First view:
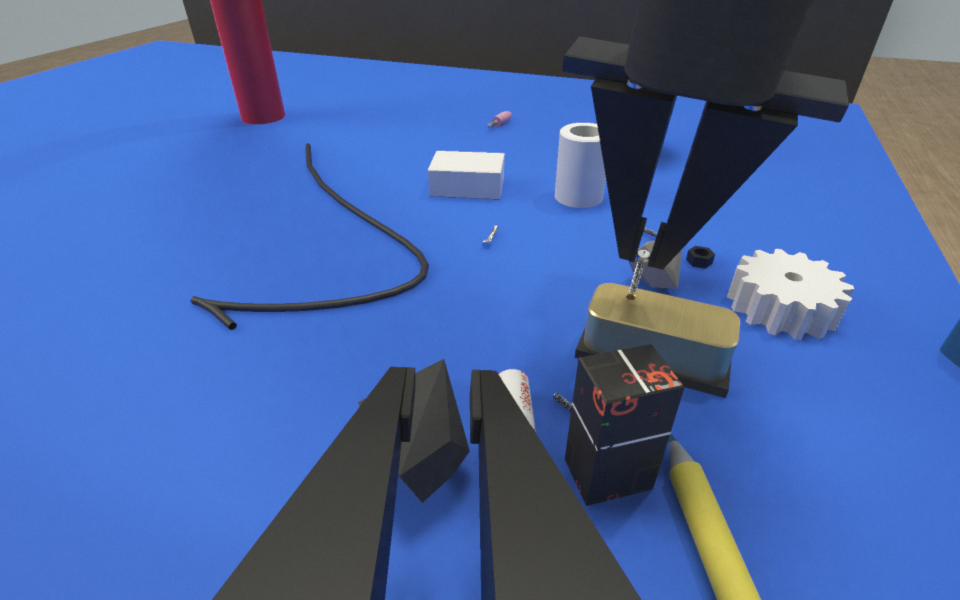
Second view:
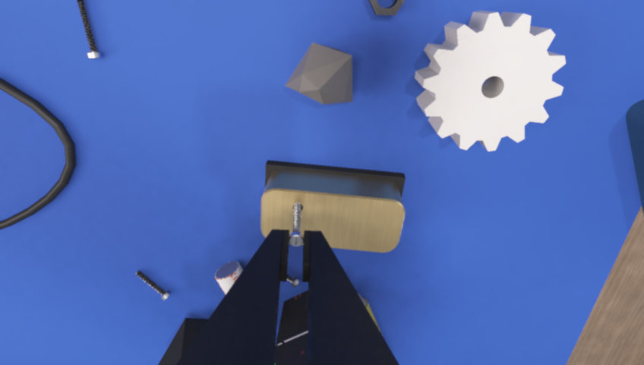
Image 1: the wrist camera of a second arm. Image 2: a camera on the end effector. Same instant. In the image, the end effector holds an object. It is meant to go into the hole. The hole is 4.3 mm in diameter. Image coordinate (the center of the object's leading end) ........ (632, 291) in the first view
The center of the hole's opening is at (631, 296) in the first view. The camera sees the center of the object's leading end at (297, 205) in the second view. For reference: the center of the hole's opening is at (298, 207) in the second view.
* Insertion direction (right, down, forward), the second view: [0.05, -0.44, 0.90]
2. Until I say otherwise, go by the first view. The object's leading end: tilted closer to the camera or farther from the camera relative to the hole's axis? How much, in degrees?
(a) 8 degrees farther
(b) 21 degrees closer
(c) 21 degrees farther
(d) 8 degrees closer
a
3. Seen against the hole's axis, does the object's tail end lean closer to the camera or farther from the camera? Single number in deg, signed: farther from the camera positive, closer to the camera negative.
-8
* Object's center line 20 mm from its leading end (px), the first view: (642, 258)
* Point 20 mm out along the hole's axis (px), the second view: (292, 233)
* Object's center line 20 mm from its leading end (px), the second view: (296, 236)
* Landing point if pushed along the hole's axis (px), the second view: (298, 203)
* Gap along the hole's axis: 1.5 mm
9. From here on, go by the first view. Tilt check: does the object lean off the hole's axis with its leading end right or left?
Left
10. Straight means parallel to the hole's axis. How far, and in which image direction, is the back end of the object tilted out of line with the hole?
4° to the right
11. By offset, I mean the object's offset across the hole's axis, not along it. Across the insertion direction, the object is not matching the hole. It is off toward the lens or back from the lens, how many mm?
Back from the lens, 2.3 mm.
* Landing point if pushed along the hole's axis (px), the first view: (631, 294)
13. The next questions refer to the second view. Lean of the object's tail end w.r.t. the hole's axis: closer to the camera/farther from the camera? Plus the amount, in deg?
Farther, 7 degrees
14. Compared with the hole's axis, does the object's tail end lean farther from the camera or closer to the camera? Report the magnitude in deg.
Farther, 7 degrees
